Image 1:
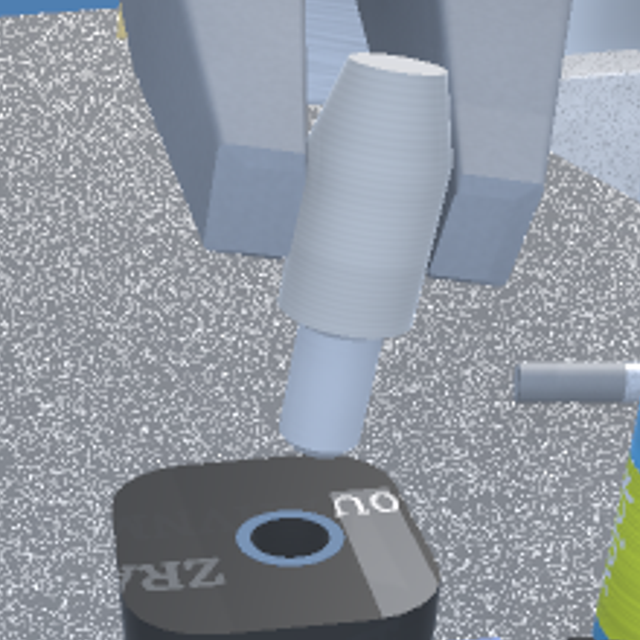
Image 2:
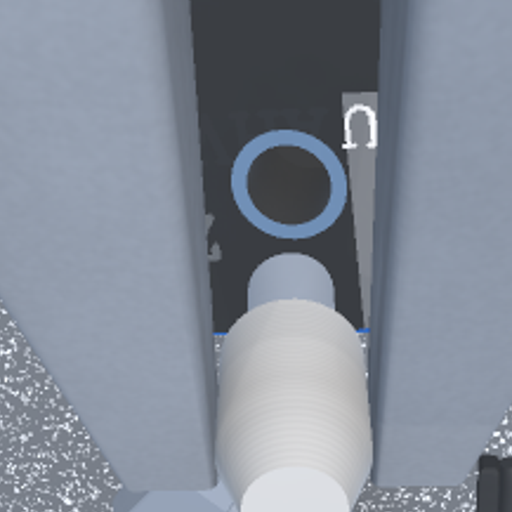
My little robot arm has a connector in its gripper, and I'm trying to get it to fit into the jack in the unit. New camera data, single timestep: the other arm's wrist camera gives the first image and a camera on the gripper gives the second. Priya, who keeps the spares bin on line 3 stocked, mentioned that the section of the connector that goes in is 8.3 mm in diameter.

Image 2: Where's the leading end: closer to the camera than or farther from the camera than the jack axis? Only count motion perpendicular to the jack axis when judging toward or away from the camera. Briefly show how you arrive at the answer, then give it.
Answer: Image 2: leading end at (290, 285), jack at (288, 185)
Image 1: leading end at (316, 445), jack at (289, 537)
Let g be the gap along the axis, d the offset away from image 2's camera, and s the offset to the right in image 2
s ≈ 3.4 mm
In image 2 it looks 8.8 mm out along the axis: 0.45 g + 0.89 d - 0.02 s = 8.8
In image 1 it looks 9.4 mm out along the axis: 0.86 g - 0.5 d - 0.12 s = 9.4
Solving: g = 13.3 mm, d = 3.2 mm
Answer: farther
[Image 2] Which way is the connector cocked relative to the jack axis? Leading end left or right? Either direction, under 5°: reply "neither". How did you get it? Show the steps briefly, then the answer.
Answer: Leading end at (290, 285)
30 mm back along its center line: (294, 468)
If it were straight, that would be at (232, 466)
The difference has a component of 58.4 px right
At about 12.34 px/mm, that's 58.4 / 12.34 = 4.7 mm
Its rear end leans asin(4.7 / 30) = 9° that way, so its leading end points left
Answer: left
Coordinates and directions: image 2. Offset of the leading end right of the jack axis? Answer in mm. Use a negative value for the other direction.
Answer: 3.4
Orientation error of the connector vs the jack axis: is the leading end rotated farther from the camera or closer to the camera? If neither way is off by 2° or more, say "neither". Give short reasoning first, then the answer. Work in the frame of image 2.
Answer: Leading end at (290, 285)
30 mm back along its center line: (294, 468)
If it were straight, that would be at (232, 466)
The difference has a component of 14.9 px closer to the camera
At about 9.76 px/mm, that's 14.9 / 9.76 = 1.5 mm
Its rear end leans asin(1.5 / 30) = 3° that way, so its leading end points farther from the camera
Answer: farther
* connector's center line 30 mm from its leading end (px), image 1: (383, 132)
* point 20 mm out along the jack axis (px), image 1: (292, 367)
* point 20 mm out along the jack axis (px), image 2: (254, 280)
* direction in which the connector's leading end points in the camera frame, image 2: [-0.01, -0.62, 0.78]
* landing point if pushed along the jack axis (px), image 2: (310, 223)
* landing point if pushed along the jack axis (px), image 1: (313, 555)
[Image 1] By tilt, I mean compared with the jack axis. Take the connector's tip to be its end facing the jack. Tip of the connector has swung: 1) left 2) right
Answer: 1
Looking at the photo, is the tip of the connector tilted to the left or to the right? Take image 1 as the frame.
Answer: To the left.
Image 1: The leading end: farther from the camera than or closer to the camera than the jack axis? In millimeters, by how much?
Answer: closer, 3.8 mm
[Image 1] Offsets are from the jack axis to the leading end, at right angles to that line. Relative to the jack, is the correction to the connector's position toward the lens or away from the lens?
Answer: Away from the lens
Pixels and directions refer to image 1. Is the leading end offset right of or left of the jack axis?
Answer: right
